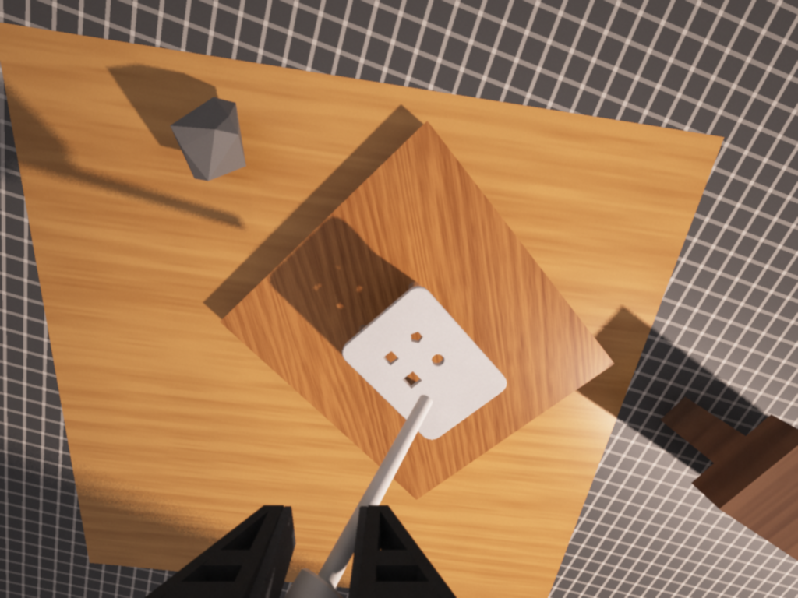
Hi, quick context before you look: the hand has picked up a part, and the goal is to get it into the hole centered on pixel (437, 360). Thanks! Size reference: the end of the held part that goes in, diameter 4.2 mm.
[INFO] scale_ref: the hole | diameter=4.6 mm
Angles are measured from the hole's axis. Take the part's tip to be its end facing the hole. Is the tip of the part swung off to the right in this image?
Yes.
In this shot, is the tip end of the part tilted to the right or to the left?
It's tilted to the right.
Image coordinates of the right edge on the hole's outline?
(443, 358)
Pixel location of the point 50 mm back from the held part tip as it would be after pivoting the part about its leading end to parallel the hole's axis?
(453, 583)
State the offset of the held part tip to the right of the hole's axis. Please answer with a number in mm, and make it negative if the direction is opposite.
-6.4
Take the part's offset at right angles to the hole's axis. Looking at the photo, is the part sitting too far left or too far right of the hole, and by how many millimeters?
Too far left, 6.4 mm
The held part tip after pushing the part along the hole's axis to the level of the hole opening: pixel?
(421, 366)
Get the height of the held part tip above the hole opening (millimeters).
21.7 mm
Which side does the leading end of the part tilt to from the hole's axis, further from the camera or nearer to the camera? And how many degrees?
Nearer, 14°
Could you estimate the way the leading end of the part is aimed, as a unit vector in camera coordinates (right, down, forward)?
[0.47, -0.53, 0.71]
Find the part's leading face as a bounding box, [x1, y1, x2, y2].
[419, 394, 432, 404]
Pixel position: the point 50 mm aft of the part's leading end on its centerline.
(321, 590)
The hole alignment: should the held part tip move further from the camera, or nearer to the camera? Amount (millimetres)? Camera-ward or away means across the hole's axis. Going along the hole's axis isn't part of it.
Nearer, 1.2 mm
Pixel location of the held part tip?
(426, 399)
